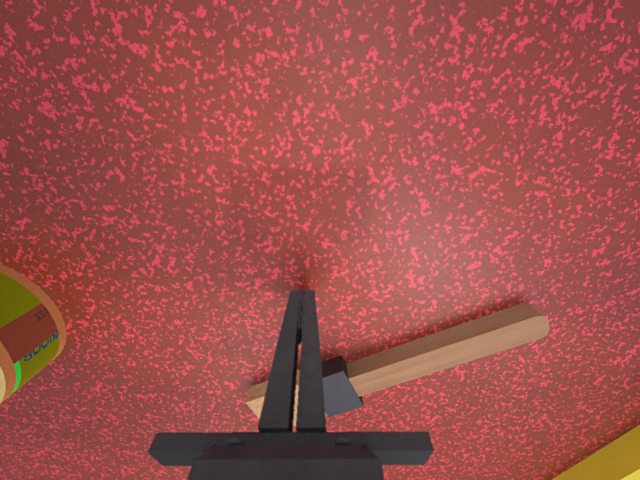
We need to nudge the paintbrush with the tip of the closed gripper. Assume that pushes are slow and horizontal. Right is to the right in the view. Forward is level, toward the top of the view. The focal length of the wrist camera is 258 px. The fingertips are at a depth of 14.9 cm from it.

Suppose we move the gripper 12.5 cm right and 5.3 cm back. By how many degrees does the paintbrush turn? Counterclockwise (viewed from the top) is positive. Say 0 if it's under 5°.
-20

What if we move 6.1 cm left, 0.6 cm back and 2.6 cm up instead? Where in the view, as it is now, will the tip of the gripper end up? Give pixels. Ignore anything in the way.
(176, 338)

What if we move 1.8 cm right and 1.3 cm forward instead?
(334, 277)
